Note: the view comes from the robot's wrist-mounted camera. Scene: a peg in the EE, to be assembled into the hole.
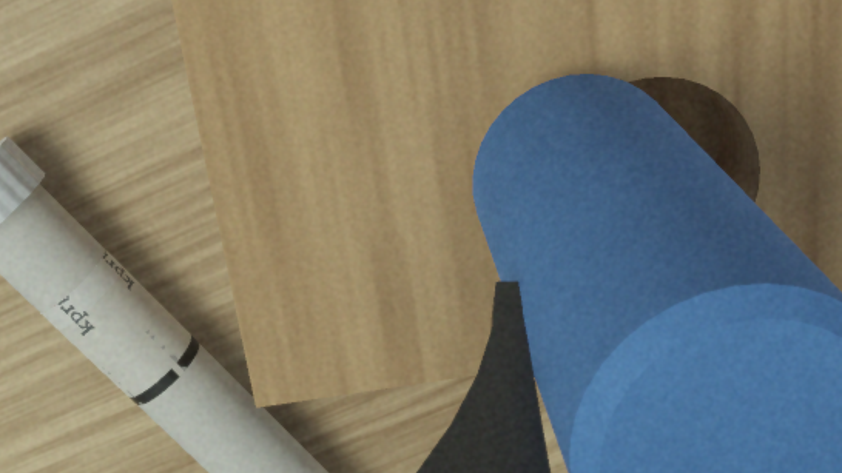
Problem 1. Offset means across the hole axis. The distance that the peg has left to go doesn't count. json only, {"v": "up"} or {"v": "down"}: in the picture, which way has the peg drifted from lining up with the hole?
{"v": "up"}
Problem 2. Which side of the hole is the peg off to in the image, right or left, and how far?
Left, 11 mm
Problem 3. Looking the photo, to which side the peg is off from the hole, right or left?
Left
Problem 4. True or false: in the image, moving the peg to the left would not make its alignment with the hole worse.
False
